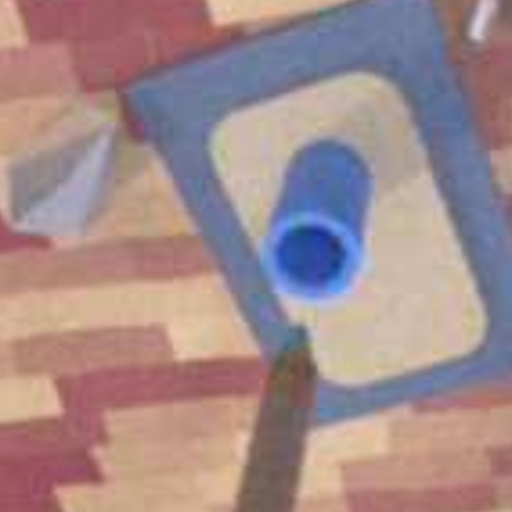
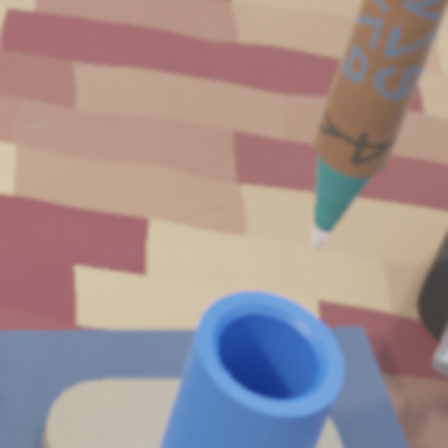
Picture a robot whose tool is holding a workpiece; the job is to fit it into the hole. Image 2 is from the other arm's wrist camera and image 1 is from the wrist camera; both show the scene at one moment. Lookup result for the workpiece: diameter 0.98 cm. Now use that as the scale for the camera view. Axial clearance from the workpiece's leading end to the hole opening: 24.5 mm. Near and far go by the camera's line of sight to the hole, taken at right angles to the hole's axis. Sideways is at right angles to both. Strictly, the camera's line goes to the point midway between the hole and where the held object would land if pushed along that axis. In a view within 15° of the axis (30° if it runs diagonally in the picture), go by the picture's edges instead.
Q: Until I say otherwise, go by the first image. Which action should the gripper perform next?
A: It's lined up and straight, so slide it straight in.
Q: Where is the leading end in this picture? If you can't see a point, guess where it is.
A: (304, 315)
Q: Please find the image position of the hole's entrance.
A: (311, 257)
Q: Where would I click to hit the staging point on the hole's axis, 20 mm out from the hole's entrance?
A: (301, 303)
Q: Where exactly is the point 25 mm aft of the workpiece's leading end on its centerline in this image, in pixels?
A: (289, 385)
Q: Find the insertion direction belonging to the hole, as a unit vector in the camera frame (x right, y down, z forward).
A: [0.01, -0.54, 0.84]
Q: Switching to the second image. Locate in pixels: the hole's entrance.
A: (269, 351)
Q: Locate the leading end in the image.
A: (315, 247)
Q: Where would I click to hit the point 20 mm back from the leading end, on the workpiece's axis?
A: (350, 151)
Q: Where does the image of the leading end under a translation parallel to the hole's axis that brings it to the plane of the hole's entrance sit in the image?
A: (276, 354)
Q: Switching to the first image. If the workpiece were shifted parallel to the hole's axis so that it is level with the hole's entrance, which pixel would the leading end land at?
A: (316, 258)
